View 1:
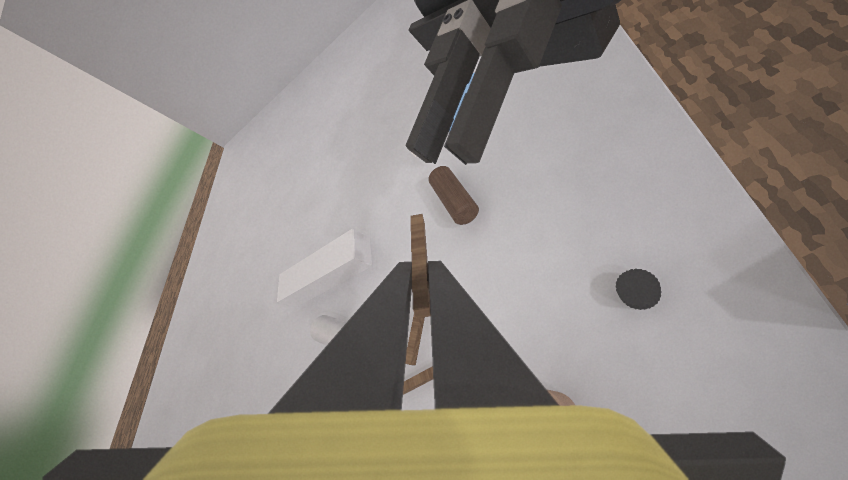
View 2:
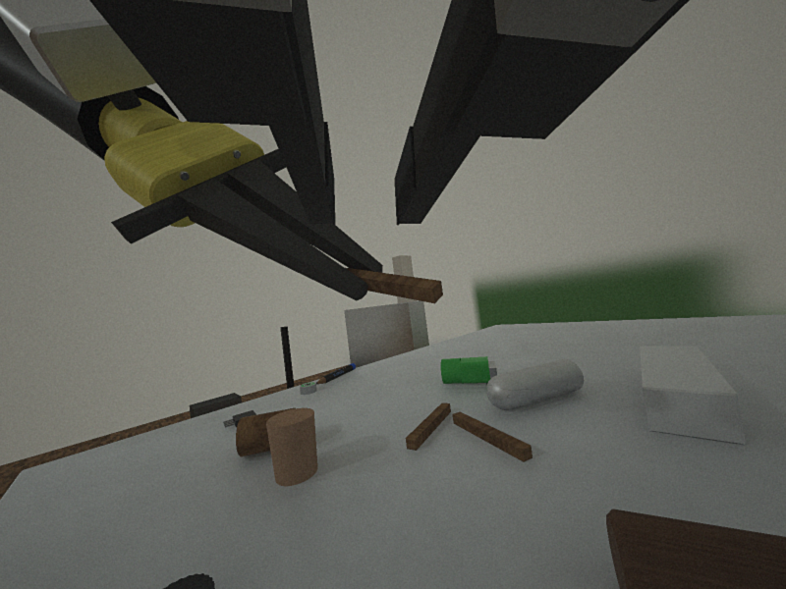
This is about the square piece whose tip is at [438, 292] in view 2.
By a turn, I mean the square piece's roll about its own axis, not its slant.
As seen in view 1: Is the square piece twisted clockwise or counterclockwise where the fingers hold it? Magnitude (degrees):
9.2° counterclockwise
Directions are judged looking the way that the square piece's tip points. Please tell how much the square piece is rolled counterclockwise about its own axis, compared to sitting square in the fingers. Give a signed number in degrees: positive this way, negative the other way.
+9.2
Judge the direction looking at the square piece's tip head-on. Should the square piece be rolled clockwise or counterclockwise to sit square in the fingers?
counterclockwise
